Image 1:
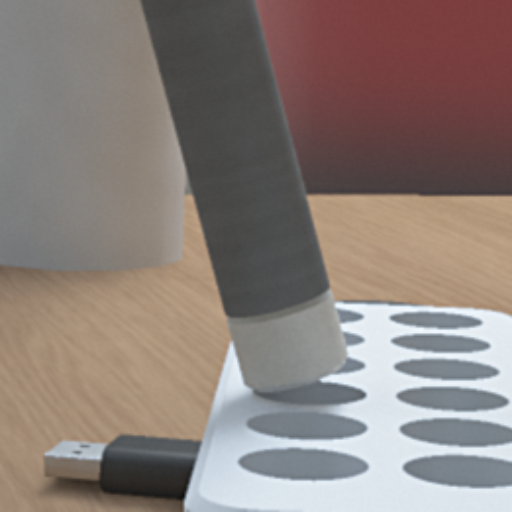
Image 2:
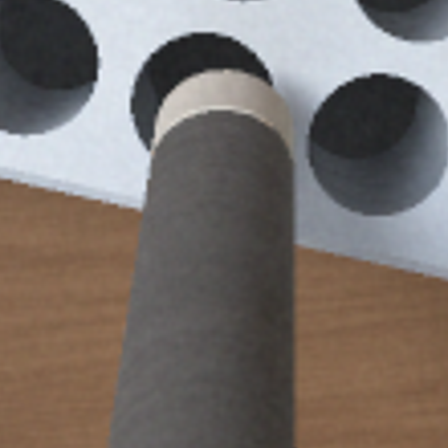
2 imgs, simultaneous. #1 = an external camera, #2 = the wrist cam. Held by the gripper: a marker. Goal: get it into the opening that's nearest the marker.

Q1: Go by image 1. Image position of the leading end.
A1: (297, 375)
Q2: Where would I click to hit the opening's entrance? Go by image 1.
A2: (310, 392)
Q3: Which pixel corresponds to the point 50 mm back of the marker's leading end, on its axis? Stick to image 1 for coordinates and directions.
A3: (207, 36)
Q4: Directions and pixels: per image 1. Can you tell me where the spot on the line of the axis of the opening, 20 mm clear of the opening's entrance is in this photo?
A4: (316, 254)
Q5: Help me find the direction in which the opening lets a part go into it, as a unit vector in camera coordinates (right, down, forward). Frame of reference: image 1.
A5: [-0.05, 1.00, 0.05]
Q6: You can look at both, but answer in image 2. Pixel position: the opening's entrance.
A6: (203, 104)
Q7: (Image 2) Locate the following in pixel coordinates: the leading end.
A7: (225, 129)
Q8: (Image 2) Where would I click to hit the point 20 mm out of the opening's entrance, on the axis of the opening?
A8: (200, 130)
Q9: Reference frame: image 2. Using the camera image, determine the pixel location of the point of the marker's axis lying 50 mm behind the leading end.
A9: (207, 377)
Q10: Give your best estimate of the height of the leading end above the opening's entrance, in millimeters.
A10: 3.0 mm
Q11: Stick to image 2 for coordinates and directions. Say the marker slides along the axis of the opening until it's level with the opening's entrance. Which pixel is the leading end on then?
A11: (225, 125)
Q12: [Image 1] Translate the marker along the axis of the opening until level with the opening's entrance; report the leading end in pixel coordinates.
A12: (296, 396)
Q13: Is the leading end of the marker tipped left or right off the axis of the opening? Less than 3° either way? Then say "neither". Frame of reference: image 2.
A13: neither
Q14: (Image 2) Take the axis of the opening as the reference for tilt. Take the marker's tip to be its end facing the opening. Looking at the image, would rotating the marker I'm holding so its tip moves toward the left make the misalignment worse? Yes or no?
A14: No
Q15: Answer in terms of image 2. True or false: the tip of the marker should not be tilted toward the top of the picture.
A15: True
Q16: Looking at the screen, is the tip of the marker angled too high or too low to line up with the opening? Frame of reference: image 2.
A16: Too high
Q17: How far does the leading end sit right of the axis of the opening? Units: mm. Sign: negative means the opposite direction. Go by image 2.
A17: +2.4
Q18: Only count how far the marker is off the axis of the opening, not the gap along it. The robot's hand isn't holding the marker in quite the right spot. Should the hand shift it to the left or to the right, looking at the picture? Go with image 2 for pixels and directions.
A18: It should shift it to the left.
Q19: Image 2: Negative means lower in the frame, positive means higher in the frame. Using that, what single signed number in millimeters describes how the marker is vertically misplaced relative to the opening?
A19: -2.5 mm
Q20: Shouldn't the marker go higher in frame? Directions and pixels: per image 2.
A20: Yes
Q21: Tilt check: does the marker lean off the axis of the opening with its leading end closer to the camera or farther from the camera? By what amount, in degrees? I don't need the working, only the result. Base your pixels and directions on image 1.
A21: Farther, 2°
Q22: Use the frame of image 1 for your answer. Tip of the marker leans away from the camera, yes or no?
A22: Yes
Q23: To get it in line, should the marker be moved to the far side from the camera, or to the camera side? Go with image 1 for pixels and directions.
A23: To the far side from the camera, 2.9 mm.
